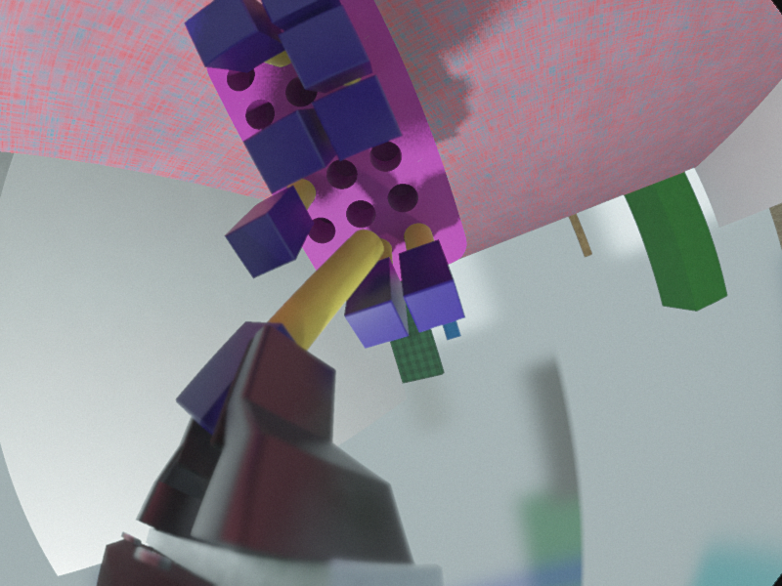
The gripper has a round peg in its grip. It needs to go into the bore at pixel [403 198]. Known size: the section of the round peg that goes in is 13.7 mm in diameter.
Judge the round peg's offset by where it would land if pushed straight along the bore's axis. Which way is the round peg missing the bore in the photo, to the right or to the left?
It's missing it to the left.
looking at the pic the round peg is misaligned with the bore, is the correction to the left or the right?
to the right
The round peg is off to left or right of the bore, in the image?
Left
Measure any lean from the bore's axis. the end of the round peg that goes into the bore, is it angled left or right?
right
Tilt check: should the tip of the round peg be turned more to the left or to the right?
left
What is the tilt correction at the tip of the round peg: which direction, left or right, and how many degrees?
Left, 25.3°
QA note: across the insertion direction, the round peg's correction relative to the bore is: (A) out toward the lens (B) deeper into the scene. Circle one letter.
A
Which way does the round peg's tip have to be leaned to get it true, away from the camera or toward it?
Away
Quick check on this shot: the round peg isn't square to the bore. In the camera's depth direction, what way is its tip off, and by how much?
Toward the camera, 5.2°
